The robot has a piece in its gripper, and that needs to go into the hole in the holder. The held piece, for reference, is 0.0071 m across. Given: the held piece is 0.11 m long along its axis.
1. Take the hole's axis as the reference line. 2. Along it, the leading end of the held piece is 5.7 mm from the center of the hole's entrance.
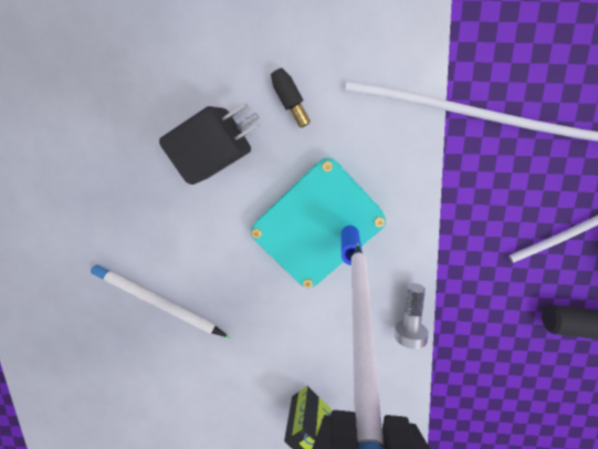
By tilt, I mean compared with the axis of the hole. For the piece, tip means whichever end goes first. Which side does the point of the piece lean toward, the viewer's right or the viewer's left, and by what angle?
The viewer's right, 2°
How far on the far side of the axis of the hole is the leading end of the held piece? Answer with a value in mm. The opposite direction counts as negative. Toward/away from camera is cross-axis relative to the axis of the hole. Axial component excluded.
-8.5
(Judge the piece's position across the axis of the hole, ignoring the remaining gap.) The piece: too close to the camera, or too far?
Too close
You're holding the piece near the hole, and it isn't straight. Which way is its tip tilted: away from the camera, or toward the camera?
toward
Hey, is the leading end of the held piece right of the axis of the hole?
yes
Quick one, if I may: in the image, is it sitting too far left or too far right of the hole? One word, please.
right
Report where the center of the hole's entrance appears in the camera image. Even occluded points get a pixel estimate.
(351, 255)
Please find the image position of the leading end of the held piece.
(357, 243)
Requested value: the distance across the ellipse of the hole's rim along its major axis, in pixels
14 px
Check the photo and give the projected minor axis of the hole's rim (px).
13 px
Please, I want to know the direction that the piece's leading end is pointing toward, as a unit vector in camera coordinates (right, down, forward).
[0.06, -0.41, 0.91]
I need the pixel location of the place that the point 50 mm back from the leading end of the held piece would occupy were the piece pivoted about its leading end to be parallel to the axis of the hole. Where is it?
(364, 290)
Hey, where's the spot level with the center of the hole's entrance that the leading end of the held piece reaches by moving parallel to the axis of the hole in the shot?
(357, 239)
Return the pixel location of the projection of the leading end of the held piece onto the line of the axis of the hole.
(352, 259)
